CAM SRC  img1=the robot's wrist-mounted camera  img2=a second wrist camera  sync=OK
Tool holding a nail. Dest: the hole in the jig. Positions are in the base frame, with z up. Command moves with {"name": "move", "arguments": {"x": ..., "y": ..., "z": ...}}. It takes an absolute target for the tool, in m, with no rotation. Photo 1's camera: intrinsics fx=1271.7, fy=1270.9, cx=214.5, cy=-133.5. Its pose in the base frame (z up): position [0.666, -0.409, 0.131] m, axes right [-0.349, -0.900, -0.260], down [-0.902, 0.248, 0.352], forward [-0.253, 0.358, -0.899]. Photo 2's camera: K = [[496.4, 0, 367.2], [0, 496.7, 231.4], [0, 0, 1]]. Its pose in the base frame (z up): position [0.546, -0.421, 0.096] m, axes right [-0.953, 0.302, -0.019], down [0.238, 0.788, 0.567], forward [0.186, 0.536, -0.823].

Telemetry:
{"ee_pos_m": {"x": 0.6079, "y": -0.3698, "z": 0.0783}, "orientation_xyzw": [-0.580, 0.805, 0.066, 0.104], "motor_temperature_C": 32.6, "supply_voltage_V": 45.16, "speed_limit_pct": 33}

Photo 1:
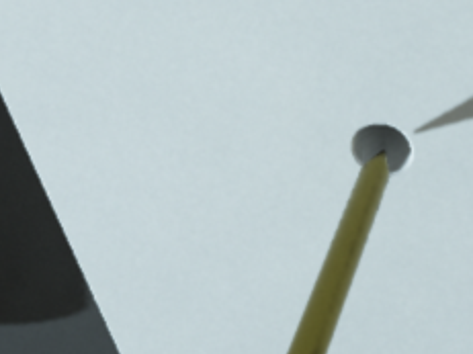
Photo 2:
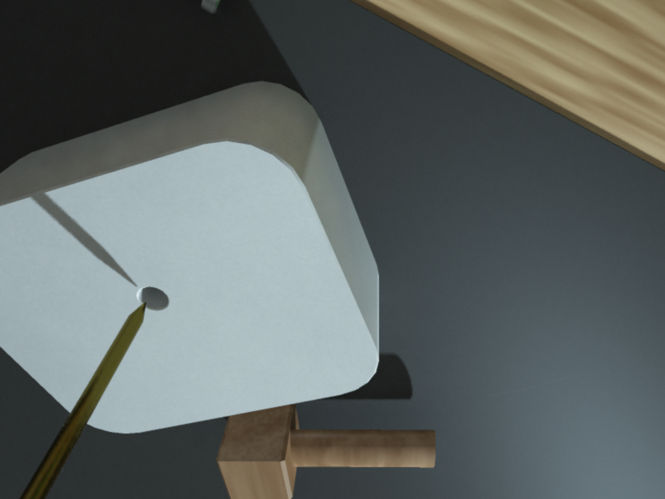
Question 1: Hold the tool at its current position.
{"name": "move", "arguments": {"x": 0.6079, "y": -0.3698, "z": 0.0783}}
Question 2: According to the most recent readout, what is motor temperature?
32.6 C
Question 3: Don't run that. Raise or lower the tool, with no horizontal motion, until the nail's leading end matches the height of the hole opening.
{"name": "move", "arguments": {"x": 0.6079, "y": -0.3698, "z": 0.0768}}
